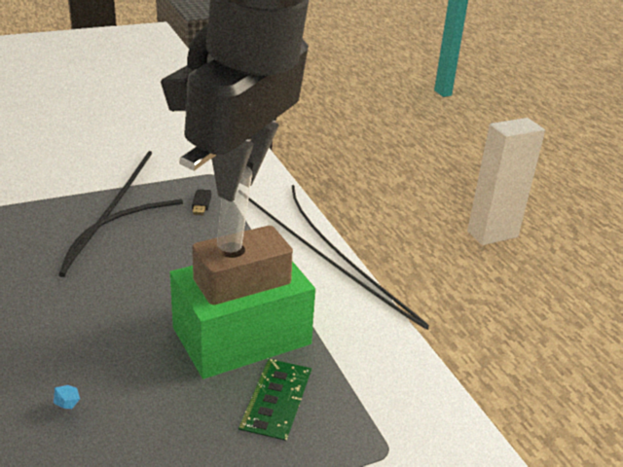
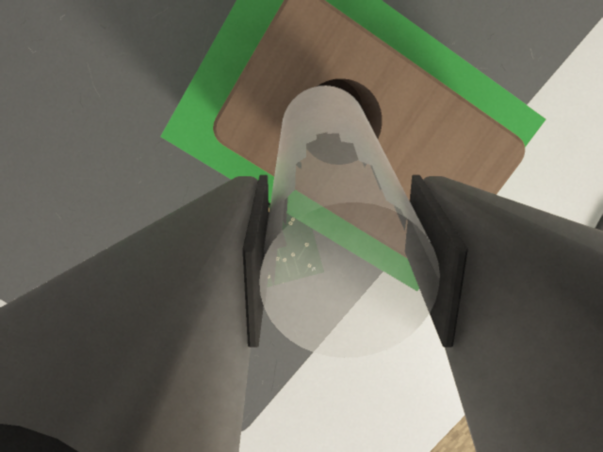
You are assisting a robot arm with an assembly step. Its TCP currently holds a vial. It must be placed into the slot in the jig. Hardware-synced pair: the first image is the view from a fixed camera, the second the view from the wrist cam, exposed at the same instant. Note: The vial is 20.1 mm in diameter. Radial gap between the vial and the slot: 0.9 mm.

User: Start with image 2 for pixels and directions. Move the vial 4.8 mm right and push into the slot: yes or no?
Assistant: No. Swing the vial's rear end 8.0° up in the image, pivoting on its leading end. Then make that move, and guide it straight in.
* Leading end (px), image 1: (229, 244)
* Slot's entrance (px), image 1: (232, 249)
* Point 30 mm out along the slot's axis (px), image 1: (232, 219)
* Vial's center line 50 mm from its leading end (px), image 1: (235, 195)
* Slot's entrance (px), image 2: (339, 122)
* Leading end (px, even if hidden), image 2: (323, 127)
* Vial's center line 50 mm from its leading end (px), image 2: (336, 207)
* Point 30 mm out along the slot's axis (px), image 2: (355, 136)
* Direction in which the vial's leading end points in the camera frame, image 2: [0.00, -0.42, 0.91]
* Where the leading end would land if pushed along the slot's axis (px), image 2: (321, 124)
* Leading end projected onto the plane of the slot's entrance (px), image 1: (229, 252)
